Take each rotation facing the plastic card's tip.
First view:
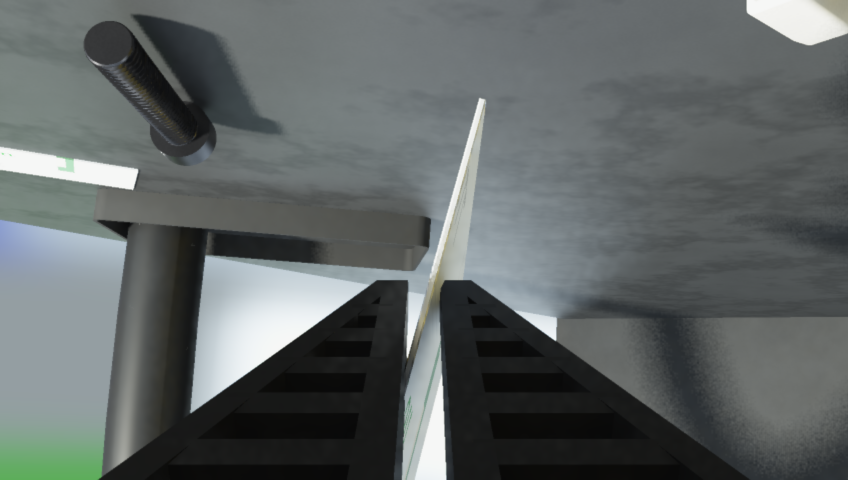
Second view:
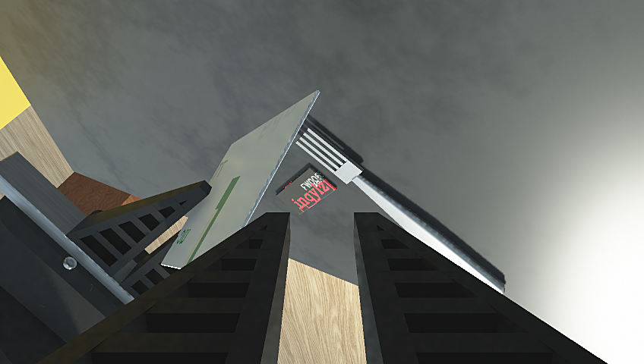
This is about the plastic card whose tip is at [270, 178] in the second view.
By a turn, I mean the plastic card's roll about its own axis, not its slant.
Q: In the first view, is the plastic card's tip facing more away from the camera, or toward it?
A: away
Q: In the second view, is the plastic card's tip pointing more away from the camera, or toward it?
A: toward
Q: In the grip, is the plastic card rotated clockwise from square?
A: no
